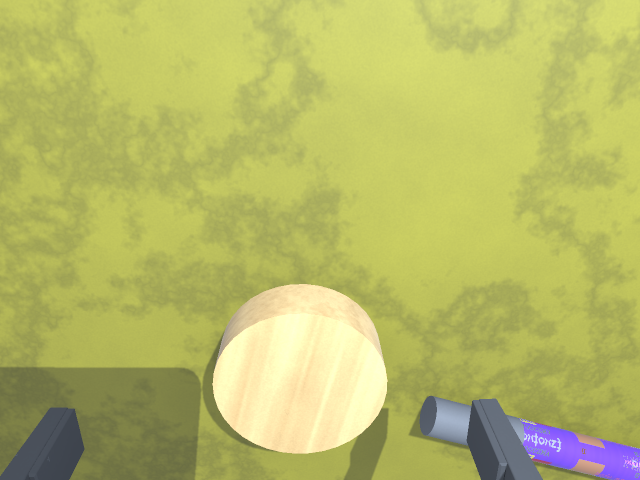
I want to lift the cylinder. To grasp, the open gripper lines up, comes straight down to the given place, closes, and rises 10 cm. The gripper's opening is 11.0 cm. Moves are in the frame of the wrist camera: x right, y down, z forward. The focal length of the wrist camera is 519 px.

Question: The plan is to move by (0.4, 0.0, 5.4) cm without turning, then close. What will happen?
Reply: It's held firmly, and lifts cleanly.

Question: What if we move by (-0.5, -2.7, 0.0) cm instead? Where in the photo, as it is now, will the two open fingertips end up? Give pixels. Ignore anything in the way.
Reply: (64, 334) and (452, 327)
